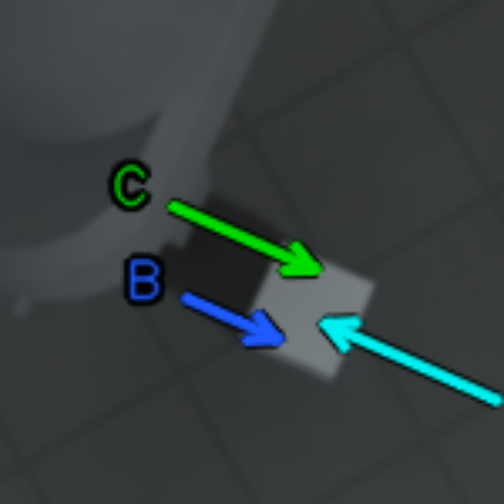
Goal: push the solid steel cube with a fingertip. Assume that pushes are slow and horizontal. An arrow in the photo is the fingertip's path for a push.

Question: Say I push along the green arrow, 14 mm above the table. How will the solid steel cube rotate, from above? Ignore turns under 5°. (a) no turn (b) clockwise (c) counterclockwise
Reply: b
